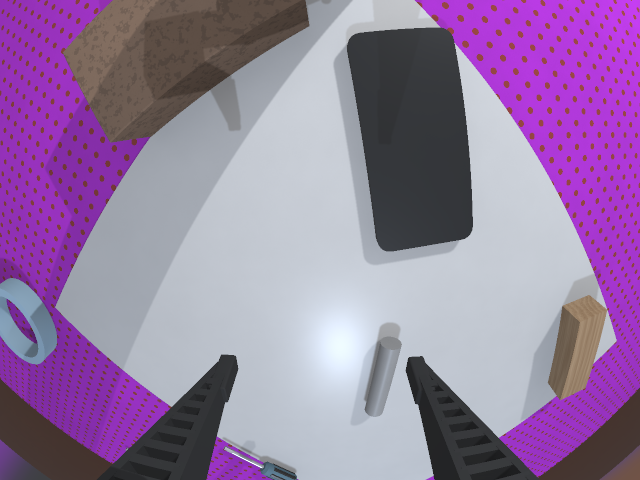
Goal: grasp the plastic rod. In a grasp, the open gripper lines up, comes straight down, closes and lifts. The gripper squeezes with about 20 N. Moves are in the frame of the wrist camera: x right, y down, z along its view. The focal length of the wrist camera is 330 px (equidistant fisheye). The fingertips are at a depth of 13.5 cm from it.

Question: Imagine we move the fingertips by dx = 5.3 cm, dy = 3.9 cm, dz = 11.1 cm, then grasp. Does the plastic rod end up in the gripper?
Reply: Yes

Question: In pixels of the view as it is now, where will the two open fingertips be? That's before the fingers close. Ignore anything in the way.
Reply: [341, 358] and [432, 355]

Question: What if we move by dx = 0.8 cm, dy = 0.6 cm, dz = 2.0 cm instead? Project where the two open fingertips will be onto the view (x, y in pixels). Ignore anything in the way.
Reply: [262, 359] and [410, 359]

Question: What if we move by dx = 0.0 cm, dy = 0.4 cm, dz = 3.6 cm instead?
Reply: [253, 346] and [389, 347]

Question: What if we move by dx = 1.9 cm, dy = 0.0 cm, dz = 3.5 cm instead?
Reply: [288, 340] and [423, 338]

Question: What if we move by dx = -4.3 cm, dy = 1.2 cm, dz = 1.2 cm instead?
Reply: [165, 368] and [309, 379]

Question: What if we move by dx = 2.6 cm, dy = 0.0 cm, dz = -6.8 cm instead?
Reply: [276, 461] and [545, 432]

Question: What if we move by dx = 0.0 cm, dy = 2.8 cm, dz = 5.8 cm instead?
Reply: [262, 371] and [381, 372]

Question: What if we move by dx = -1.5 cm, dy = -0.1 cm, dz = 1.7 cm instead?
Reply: [216, 345] and [367, 350]

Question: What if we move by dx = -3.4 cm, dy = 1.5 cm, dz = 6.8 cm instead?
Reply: [213, 344] and [326, 349]
